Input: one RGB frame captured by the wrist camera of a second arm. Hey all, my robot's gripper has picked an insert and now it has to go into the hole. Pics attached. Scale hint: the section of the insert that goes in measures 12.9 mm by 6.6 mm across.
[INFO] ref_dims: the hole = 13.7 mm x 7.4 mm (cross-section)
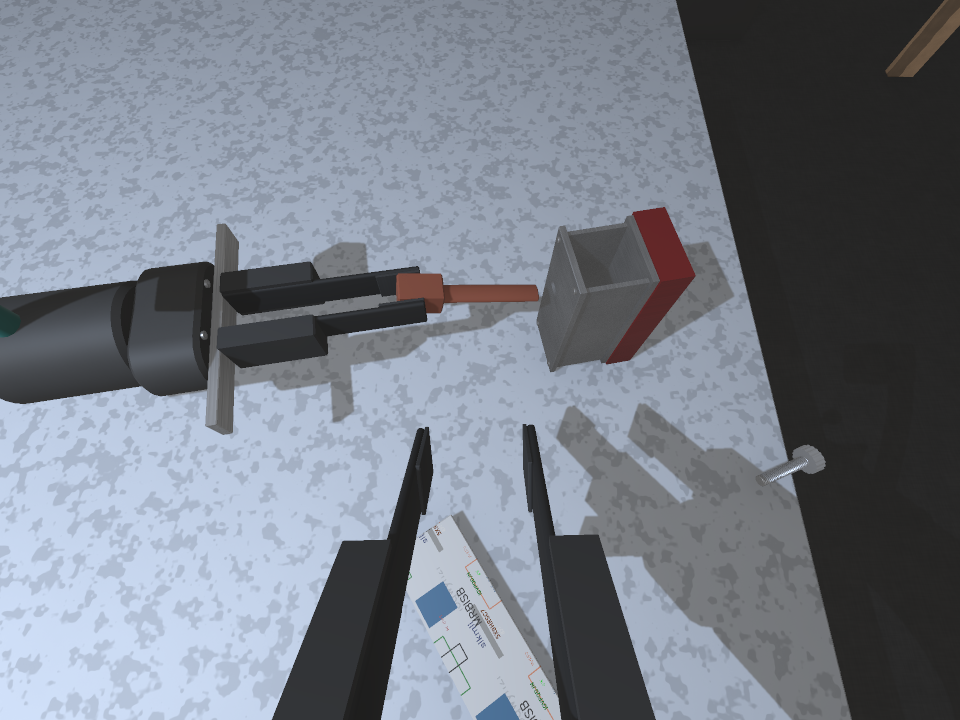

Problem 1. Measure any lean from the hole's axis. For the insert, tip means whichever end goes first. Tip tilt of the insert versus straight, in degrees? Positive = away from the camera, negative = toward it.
+9°

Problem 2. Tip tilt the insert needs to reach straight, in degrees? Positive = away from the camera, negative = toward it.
-9°

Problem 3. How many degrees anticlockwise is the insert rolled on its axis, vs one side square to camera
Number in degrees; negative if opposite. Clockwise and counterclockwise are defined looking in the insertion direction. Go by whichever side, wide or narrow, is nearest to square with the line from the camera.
33

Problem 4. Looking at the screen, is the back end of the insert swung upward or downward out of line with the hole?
upward

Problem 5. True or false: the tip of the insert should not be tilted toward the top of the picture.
False

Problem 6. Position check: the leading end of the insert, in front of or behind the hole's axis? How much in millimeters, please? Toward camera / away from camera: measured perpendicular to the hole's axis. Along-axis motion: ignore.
Unclear from this view: somewhere between 4.0 mm in front and 7.0 mm behind. A closer look or another angle would help.

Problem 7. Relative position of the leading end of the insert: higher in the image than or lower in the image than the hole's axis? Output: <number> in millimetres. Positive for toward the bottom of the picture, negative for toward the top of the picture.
0.5

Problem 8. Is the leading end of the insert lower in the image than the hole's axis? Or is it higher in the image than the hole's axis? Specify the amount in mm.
0.5 mm lower
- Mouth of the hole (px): (554, 289)
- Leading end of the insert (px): (536, 292)
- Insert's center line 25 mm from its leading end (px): (500, 293)
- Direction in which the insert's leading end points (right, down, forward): [0.97, -0.04, 0.23]
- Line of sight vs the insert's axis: 69°
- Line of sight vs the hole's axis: 75°
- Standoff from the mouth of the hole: 11.7 mm
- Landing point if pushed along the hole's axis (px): (553, 290)
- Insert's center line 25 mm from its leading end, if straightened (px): (500, 298)
